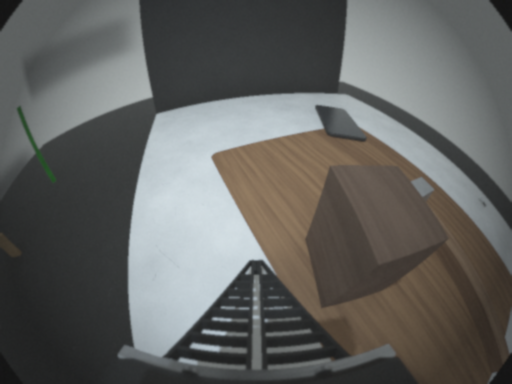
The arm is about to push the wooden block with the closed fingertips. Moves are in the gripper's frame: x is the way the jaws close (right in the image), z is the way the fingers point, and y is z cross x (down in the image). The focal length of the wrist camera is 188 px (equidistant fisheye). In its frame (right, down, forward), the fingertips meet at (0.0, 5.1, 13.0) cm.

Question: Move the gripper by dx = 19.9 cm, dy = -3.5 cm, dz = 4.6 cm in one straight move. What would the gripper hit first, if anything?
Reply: The wooden block

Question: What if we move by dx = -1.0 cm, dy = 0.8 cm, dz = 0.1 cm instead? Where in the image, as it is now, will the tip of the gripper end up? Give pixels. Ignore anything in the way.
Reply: (243, 271)

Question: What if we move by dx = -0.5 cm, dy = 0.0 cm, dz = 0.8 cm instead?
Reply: (249, 257)

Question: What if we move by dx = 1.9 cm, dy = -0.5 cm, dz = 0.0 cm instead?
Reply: (282, 255)
